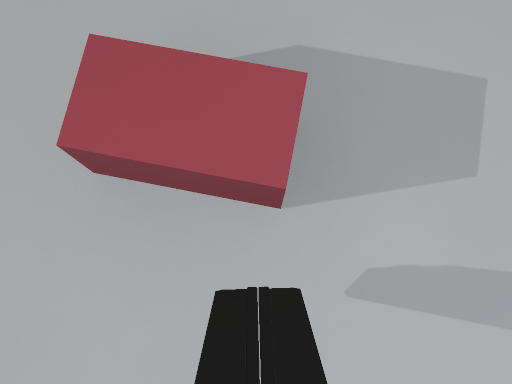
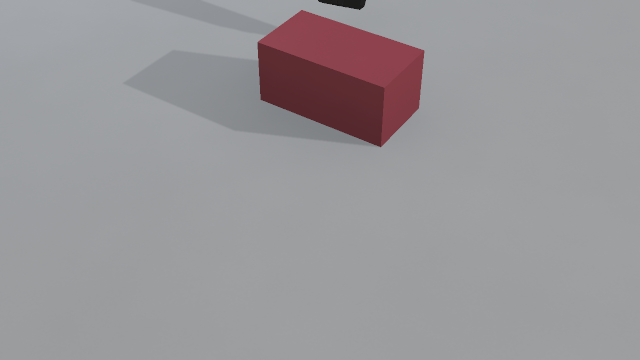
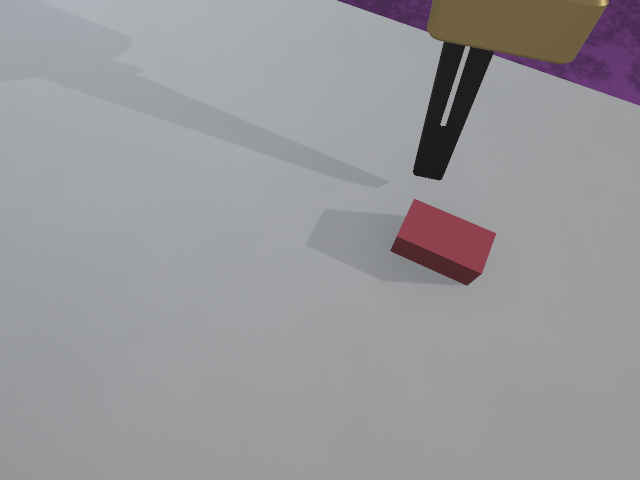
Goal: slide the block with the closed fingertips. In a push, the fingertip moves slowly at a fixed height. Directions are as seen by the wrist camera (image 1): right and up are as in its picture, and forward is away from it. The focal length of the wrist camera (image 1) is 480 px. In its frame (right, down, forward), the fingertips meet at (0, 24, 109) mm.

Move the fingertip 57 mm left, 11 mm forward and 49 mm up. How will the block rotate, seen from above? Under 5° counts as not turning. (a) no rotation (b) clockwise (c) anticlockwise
b
